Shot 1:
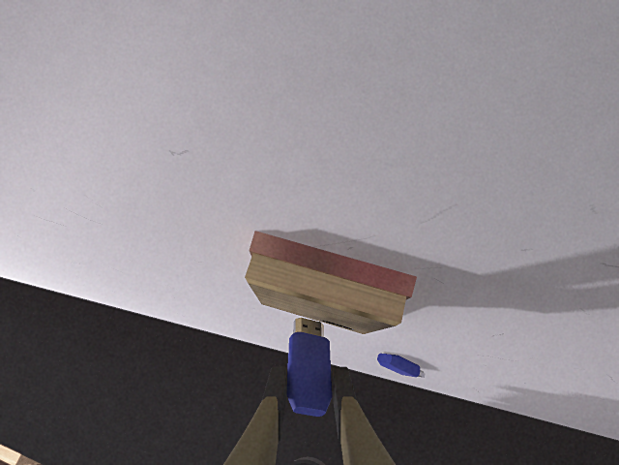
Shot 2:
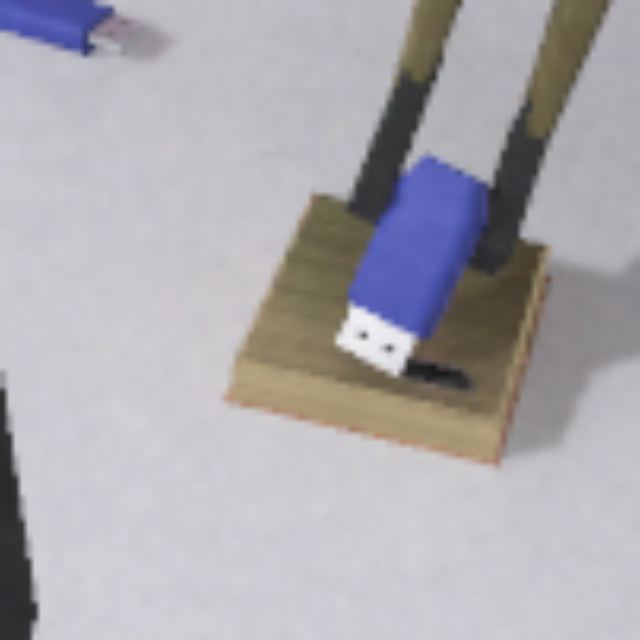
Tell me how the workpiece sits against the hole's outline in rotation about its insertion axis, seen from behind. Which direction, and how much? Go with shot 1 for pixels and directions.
Clockwise, 15 degrees
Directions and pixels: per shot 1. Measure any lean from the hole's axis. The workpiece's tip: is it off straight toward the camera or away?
Away, by 30°.
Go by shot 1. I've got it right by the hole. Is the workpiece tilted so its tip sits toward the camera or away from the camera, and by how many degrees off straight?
Tip away from the camera, 30°
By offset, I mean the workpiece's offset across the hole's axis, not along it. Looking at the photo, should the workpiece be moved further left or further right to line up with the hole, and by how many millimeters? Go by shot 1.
Further right, 12.6 mm
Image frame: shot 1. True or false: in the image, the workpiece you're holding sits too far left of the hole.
True
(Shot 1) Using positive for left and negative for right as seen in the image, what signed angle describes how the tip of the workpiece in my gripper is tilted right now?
14°
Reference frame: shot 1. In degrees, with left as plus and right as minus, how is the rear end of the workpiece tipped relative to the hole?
-14°
